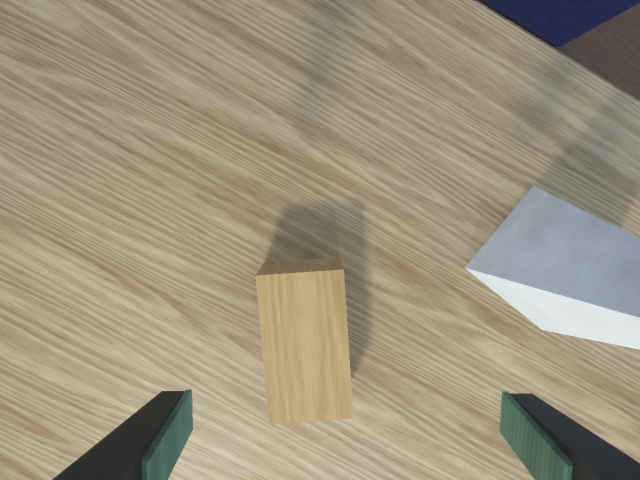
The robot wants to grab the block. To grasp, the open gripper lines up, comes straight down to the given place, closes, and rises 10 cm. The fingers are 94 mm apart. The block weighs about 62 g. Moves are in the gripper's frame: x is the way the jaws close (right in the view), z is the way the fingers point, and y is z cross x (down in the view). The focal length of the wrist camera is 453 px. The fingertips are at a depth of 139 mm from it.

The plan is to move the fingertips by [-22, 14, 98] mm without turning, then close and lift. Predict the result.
It's held firmly, and lifts cleanly.

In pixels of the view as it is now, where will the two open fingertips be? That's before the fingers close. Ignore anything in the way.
[201, 340] and [381, 341]

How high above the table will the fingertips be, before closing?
11 mm

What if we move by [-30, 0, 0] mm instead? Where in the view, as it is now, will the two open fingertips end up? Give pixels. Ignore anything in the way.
[92, 408] and [401, 410]

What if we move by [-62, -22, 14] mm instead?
[12, 322] and [299, 325]

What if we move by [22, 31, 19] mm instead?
[271, 464] and [533, 465]

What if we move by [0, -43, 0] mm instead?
[189, 269] and [509, 272]

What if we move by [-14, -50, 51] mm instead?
[188, 227] and [421, 230]

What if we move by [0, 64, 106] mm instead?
[247, 422] and [416, 423]

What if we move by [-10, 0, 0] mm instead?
[159, 408] and [467, 411]

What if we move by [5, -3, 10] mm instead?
[217, 384] and [504, 386]
